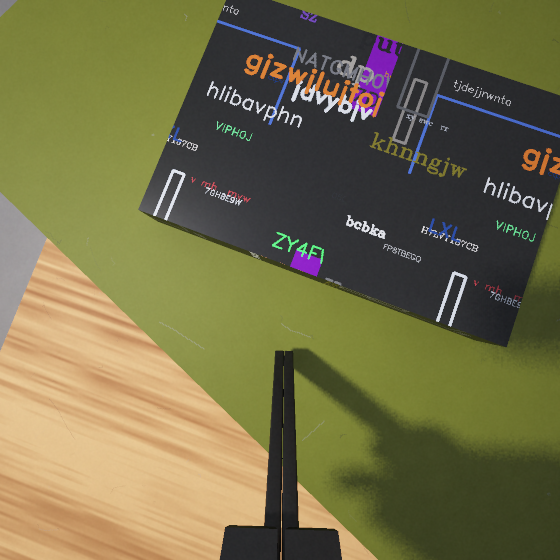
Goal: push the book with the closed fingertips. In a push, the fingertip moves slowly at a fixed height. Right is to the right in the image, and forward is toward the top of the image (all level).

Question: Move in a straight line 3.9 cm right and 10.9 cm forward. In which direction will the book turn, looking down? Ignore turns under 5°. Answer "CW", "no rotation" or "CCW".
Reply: no rotation

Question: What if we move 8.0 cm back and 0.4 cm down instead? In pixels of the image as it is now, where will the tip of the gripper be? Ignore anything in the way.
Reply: [284, 492]
